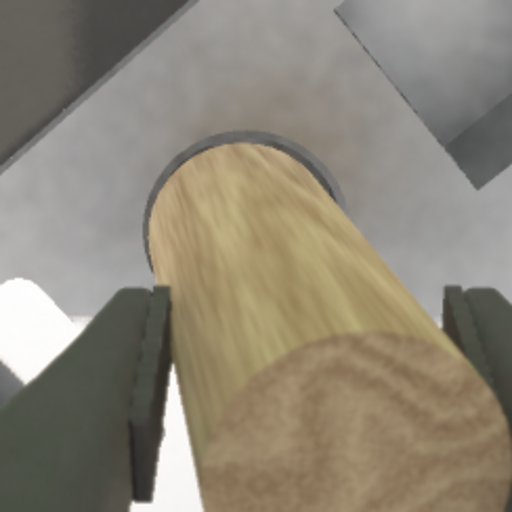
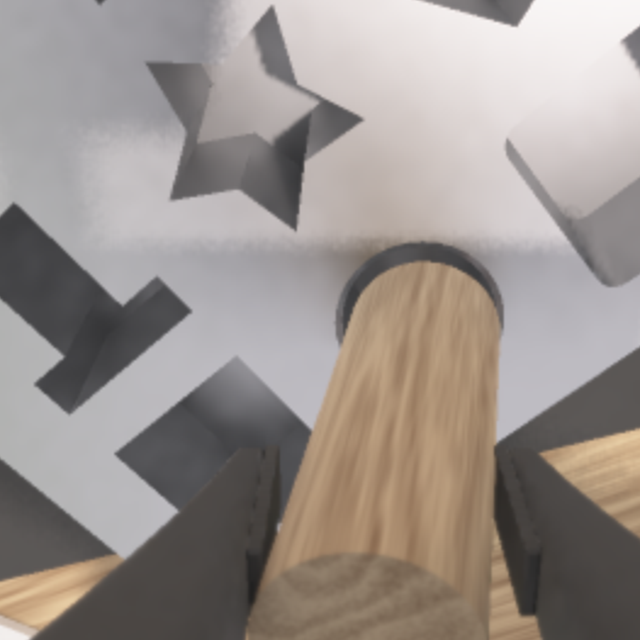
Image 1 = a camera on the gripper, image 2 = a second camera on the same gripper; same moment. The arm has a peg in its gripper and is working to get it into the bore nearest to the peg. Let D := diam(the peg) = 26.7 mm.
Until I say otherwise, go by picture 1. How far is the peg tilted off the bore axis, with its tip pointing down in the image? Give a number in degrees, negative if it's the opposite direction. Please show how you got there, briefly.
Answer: Tip at [241, 234]
50 mm back along its center line: [296, 350]
If it were straight, that would be at [232, 349]
The difference has a component of 2.5 px down in the image
At about 8.73 px/mm, that's 2.5 / 8.73 = 0.3 mm
Its back end leans asin(0.3 / 50) = 0° that way
=> 0

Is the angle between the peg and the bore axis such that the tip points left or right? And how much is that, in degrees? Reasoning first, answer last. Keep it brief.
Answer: Tip at [241, 234]
50 mm back along its center line: [296, 350]
If it were straight, that would be at [232, 349]
The difference has a component of 63.6 px right
At about 9.29 px/mm, that's 63.6 / 9.29 = 6.8 mm
Its back end leans asin(6.8 / 50) = 8° that way, so its tip points left
=> Left, 8°

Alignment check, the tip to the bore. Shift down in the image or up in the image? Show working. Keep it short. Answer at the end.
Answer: Tip at [241, 234], bore at [246, 233]
Gap along the axis ≈ 3.0 mm
Pushed straight in, it lands at [241, 229]
Its miss has a component of 4.0 px up in the image
Scale that way ≈ 6.62 px/mm
Offset = 4.0 / 6.62 = 0.6 mm
=> Down
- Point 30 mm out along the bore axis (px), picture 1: [243, 292]
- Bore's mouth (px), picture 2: [419, 323]
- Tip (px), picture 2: [424, 333]
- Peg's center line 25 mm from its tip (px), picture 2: [412, 400]
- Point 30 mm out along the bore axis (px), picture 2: [430, 404]
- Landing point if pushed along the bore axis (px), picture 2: [423, 326]

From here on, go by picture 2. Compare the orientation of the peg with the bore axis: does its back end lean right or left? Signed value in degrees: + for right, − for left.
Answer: -8

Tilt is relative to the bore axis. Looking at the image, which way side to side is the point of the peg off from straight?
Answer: Right
